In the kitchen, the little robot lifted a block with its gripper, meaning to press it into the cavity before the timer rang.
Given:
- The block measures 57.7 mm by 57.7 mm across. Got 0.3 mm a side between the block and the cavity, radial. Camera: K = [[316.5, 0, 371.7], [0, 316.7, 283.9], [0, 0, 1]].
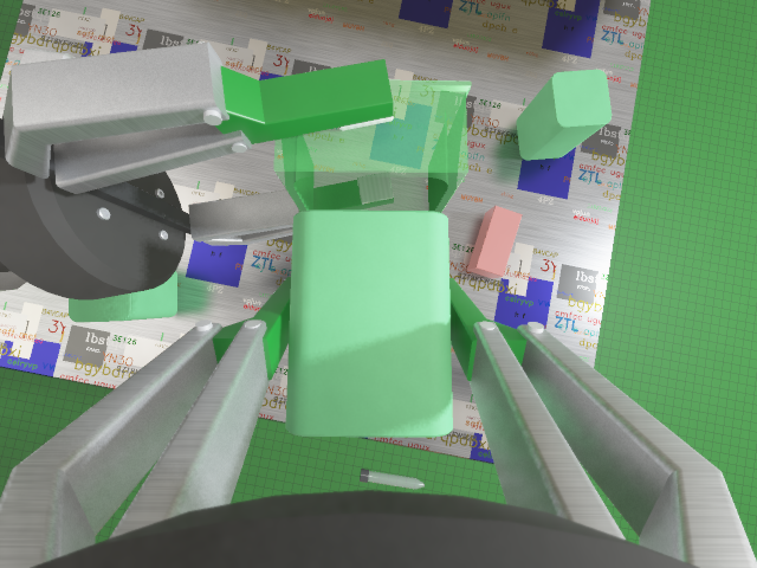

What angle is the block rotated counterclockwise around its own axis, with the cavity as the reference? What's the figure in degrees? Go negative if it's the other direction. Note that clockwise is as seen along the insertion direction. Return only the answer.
0
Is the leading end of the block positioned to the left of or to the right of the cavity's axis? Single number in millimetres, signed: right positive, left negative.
0.0
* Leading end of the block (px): [370, 232]
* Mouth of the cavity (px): [370, 206]
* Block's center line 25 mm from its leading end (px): [370, 289]
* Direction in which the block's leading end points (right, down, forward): [0.01, -0.99, 0.12]
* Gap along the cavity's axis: 11.8 mm
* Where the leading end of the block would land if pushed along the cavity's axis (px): [370, 206]
